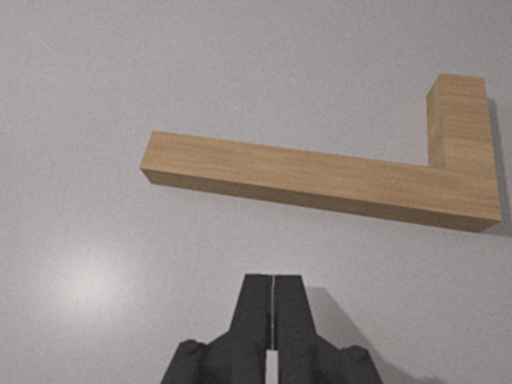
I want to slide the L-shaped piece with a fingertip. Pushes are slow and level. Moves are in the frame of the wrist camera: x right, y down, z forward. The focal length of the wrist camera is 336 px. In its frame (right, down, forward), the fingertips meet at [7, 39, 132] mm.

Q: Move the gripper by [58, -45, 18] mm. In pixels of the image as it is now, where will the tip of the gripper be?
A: [400, 178]

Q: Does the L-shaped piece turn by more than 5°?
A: Yes.
